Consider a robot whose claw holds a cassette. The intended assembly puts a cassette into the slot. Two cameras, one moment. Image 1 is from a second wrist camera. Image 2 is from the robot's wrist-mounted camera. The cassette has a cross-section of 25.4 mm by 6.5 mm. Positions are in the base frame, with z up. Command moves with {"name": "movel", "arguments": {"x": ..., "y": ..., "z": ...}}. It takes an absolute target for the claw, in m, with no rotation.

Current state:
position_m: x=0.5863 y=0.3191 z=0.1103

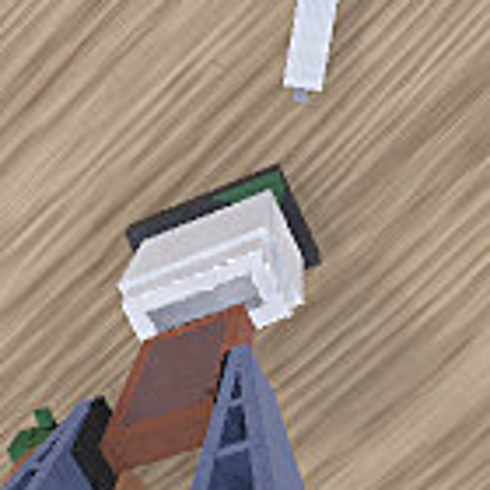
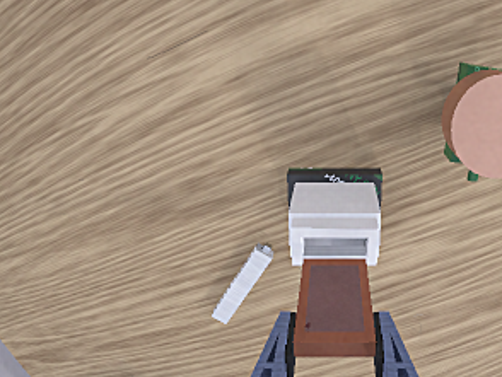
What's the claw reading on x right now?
0.5863

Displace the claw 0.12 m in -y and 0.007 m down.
{"name": "movel", "arguments": {"x": 0.5863, "y": 0.1991, "z": 0.1033}}
